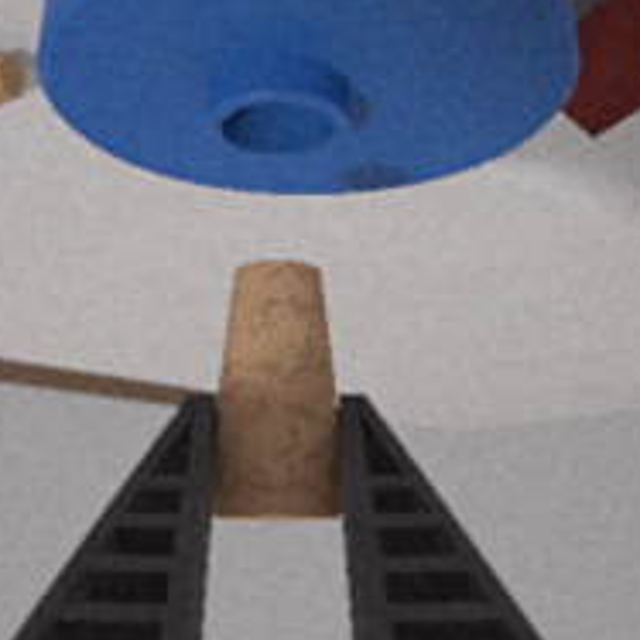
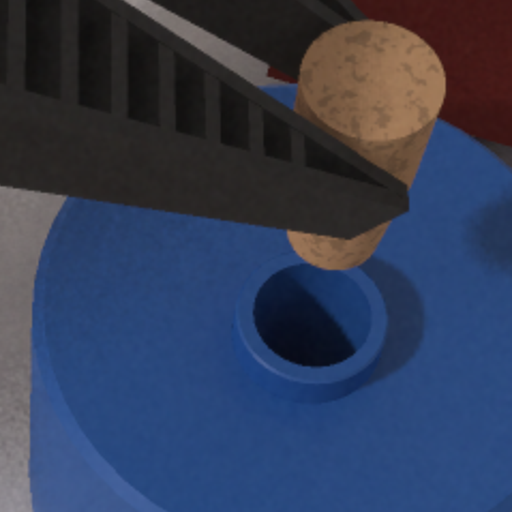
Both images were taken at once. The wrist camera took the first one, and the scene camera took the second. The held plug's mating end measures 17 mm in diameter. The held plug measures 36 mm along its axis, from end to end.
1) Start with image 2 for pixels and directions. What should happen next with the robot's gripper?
It's lined up and straight, so guide it straight in.
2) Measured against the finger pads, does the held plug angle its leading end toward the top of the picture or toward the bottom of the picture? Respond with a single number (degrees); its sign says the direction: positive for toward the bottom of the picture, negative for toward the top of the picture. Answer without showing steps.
0
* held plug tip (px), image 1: (277, 273)
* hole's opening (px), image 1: (277, 129)
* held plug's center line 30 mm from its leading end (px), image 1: (277, 478)
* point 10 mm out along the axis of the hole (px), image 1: (277, 187)
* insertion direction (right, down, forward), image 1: [0.00, -0.99, 0.11]
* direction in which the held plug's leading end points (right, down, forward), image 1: [0.00, -0.99, 0.11]
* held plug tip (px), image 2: (333, 230)
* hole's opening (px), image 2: (312, 314)
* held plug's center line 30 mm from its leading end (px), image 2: (365, 105)
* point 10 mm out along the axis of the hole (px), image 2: (321, 281)
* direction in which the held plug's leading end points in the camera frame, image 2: [0.00, 0.44, 0.90]
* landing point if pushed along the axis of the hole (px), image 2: (311, 314)
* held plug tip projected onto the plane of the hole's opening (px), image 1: (278, 129)
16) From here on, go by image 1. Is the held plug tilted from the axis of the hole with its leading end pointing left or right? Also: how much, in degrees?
0°
